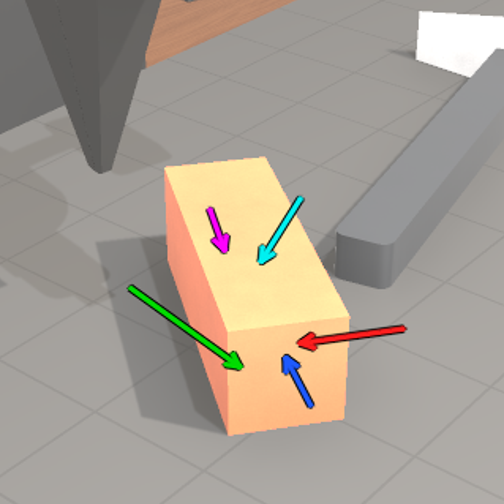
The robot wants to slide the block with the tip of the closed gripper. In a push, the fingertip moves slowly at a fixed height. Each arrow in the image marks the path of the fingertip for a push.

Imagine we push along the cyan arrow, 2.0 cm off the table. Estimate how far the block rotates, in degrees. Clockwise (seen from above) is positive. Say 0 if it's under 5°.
-18
